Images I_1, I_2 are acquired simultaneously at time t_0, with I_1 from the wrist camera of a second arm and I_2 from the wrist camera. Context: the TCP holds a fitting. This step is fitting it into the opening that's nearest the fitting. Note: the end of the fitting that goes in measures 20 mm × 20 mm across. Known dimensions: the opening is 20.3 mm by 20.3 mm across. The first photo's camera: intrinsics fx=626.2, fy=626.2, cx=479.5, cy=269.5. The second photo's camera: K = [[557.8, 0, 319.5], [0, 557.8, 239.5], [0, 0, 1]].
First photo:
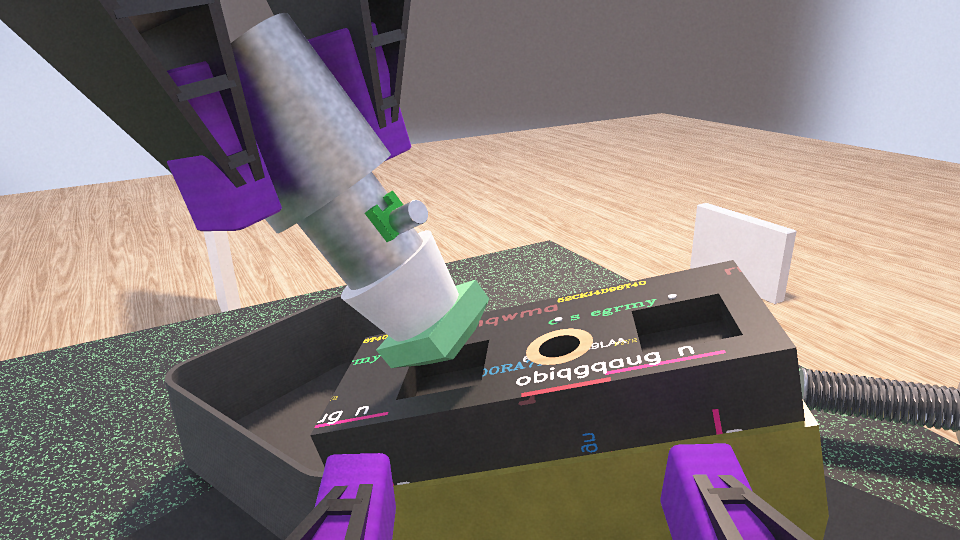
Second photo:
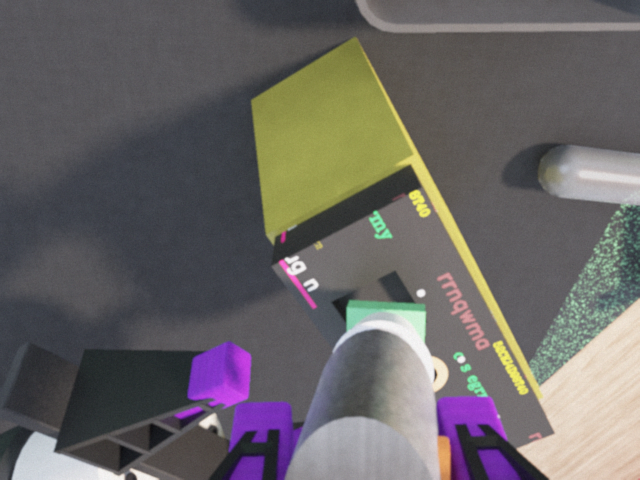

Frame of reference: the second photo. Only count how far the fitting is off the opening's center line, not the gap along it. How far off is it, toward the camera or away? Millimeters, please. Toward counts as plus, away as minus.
-2.9 mm
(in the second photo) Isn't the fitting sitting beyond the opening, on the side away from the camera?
Yes
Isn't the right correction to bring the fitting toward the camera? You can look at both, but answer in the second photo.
Yes
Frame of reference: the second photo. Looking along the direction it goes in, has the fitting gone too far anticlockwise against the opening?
No
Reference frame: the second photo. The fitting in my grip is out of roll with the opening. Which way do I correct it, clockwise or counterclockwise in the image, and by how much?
Counterclockwise, by 29°.
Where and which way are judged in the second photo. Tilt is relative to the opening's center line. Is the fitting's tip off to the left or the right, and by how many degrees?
The right, 7°
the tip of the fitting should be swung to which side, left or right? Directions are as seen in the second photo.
left
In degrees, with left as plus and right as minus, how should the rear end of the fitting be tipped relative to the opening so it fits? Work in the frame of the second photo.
-7°
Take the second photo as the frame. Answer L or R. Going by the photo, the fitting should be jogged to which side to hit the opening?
L
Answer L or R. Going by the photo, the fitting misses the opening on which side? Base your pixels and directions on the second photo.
R
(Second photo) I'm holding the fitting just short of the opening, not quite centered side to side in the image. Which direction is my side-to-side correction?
Leftward.
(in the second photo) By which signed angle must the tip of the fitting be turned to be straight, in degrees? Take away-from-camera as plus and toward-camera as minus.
-17°
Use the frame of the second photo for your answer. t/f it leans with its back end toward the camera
true
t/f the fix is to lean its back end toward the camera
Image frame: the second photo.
false
